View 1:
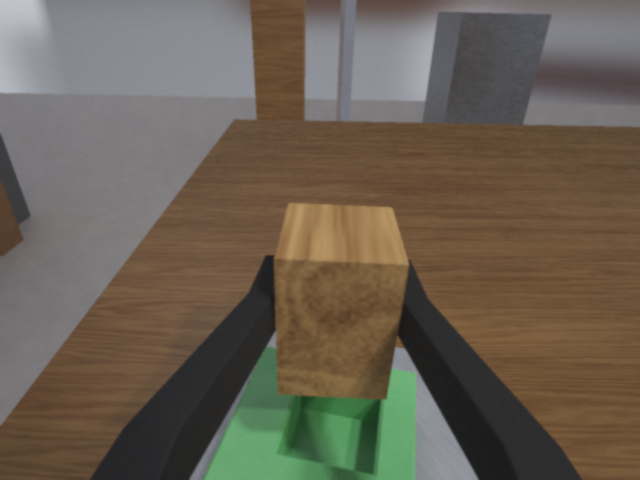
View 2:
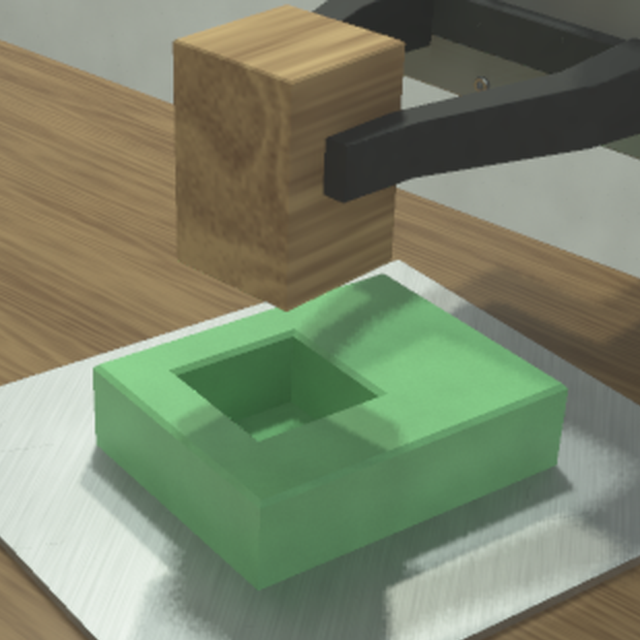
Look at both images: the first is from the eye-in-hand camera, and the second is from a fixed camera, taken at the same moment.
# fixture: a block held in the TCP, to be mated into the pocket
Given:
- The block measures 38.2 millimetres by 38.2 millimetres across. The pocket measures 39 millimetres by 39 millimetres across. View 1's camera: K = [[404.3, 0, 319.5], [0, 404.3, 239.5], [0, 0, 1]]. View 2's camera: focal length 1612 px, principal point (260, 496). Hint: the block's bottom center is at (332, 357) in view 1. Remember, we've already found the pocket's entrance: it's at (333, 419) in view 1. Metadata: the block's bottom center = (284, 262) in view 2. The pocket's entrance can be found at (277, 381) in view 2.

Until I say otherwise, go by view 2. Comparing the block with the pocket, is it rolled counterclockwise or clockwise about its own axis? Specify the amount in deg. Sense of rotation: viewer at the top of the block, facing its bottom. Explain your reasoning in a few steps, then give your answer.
Across its bottom, its midline runs from (232, 239) to (338, 287)
Matched to the pocket, that would run from (242, 236) to (328, 291)
So it's rolled about 10° counterclockwise
=> 10 degrees counterclockwise

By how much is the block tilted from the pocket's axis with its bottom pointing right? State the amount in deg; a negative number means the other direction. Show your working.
Bottom at (284, 262)
50 mm back along its center line: (288, 69)
If it were straight, that would be at (290, 70)
The difference has a component of 1.9 px left
At about 4.27 px/mm, that's 1.9 / 4.27 = 0.4 mm
Its top leans asin(0.4 / 50) = 0° that way
=> 0

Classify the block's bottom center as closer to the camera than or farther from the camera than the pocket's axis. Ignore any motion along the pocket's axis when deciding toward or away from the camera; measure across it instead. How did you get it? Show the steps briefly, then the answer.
View 2: bottom at (284, 262), pocket at (277, 381)
View 1: bottom at (332, 357), pocket at (333, 419)
Let g be the gap along the axis, d the offset away from view 2's camera, and s the offset to the right in view 2
s ≈ 0.9 mm
In view 2 it looks 30.0 mm out along the axis: 0.86 g + 0.51 d = 30.0
In view 1 it looks 22.0 mm out along the axis: 0.6 g - 0.56 d - 0.57 s = 22.0
Solving: g = 35.9 mm, d = -1.7 mm
=> closer
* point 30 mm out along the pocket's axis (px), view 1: (336, 369)
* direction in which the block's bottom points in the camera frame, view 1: [-0.03, 0.87, 0.49]
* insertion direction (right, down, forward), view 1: [-0.02, 0.87, 0.49]
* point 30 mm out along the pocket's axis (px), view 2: (280, 280)
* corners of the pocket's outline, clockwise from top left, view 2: (175, 371), (293, 332), (380, 393), (259, 437)
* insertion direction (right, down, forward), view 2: [-0.02, 0.82, 0.57]
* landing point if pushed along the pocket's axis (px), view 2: (280, 385)
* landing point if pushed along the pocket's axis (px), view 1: (329, 417)
